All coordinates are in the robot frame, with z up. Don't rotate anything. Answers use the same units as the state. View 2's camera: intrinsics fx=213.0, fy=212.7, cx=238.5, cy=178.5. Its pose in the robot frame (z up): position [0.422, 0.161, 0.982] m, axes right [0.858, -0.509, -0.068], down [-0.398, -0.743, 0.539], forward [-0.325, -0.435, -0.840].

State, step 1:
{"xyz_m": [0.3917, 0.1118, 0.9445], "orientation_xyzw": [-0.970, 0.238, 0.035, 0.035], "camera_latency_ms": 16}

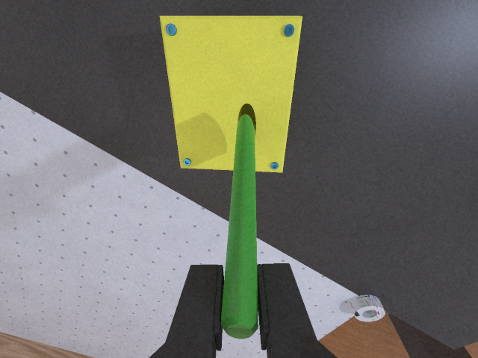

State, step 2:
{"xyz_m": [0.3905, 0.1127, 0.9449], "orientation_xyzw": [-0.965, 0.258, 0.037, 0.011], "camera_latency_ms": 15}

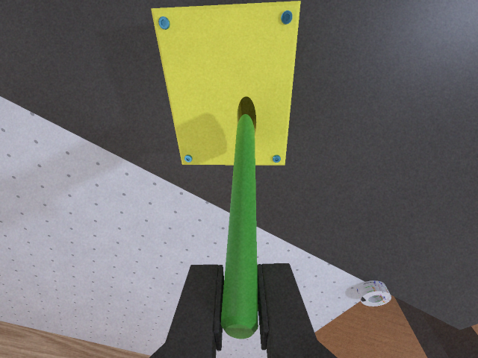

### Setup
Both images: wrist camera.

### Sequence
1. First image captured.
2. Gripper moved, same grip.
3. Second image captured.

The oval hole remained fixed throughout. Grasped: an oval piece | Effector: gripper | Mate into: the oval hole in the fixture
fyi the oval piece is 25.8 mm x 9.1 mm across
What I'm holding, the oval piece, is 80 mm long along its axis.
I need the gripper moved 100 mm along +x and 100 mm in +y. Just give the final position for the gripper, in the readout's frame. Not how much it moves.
[0.4905, 0.2127, 0.9449]
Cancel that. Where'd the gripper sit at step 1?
[0.3917, 0.1118, 0.9445]
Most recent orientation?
[-0.965, 0.258, 0.037, 0.011]
